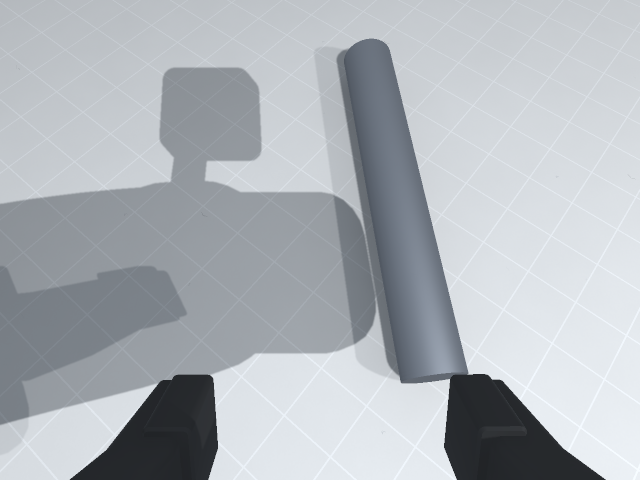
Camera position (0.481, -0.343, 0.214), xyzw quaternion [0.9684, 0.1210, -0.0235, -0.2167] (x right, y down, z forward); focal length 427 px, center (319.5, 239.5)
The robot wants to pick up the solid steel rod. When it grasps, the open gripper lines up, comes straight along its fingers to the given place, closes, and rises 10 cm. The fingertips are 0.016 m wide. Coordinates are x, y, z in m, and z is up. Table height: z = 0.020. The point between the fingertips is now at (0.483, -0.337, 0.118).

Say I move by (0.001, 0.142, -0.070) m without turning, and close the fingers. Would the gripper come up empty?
Yes
